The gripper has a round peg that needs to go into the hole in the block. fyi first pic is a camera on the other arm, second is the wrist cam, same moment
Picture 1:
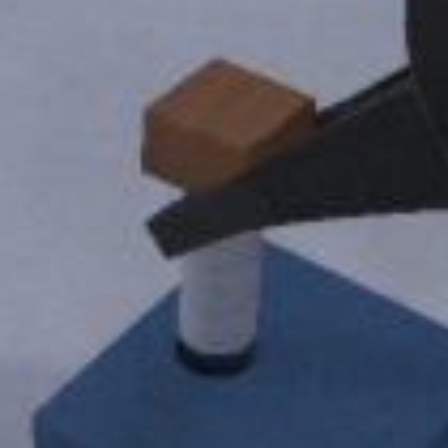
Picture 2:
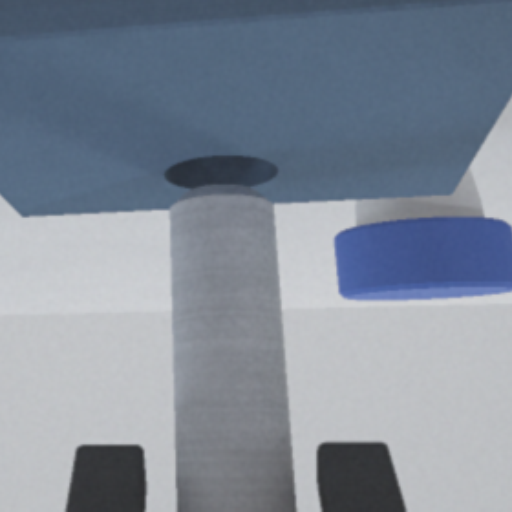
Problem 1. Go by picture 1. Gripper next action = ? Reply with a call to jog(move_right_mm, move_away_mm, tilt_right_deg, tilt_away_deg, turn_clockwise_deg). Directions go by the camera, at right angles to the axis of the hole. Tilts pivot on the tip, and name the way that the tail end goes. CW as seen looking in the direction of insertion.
jog(0.0, -0.2, 0, 0, 0)
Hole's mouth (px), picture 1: (216, 348)
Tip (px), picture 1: (216, 336)
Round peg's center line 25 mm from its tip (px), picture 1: (222, 235)
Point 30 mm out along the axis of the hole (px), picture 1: (222, 227)
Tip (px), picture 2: (220, 195)
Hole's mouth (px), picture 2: (220, 174)
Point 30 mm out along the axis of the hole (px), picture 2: (233, 400)
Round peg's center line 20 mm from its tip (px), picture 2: (228, 344)
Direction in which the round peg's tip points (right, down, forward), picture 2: [-0.01, -0.91, 0.42]
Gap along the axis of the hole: 3.1 mm
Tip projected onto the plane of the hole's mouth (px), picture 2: (219, 174)
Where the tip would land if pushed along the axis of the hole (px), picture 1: (216, 348)
